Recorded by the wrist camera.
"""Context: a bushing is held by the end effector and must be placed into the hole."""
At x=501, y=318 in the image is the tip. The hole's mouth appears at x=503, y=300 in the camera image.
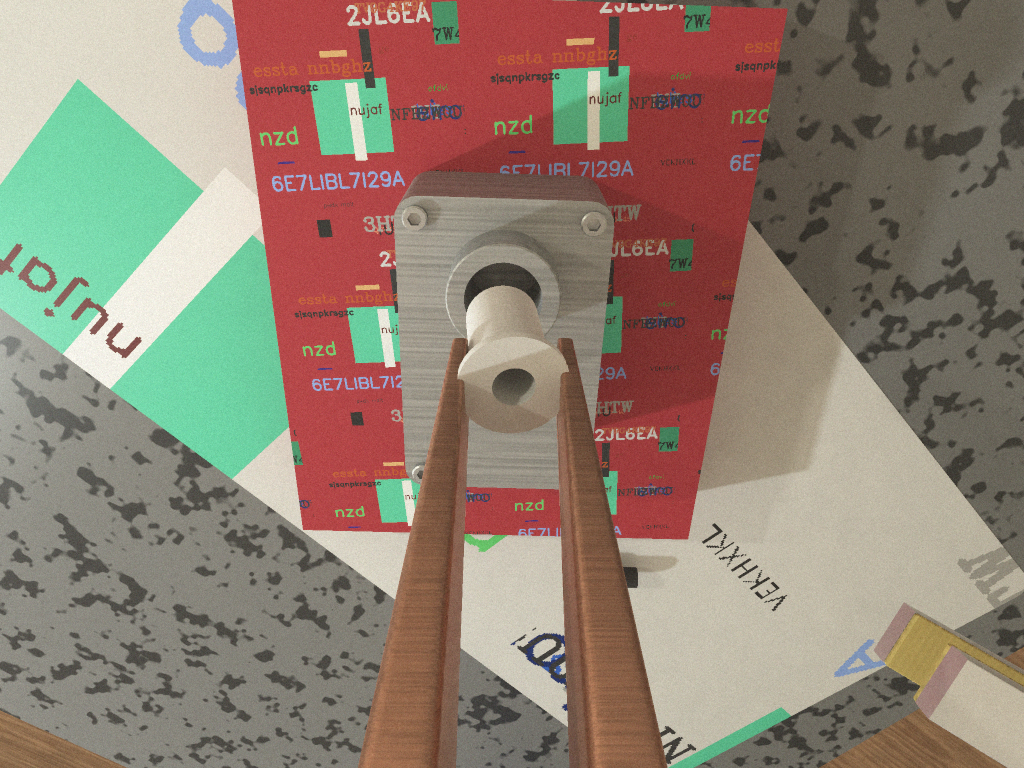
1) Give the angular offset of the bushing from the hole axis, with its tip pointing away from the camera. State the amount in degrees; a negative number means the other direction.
-4.2
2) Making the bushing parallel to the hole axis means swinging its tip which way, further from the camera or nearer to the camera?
Further
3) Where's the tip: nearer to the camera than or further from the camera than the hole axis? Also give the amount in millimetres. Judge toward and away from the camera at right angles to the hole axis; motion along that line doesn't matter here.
5.3 mm nearer
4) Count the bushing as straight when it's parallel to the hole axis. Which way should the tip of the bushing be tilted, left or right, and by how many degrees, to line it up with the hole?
Right, 5.5 degrees
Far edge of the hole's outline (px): x=502, y=336
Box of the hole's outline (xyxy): [464, 262, 542, 336]
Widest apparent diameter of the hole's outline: 79 px
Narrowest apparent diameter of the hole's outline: 73 px
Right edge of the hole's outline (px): x=542, y=301
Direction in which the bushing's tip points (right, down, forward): [-0.09, -0.53, 0.84]
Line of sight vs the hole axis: 21.2°
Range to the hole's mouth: 17.8 cm
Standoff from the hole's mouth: 24.4 mm
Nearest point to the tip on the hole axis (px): x=501, y=340
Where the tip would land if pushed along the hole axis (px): x=503, y=280
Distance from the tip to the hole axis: 5.3 mm
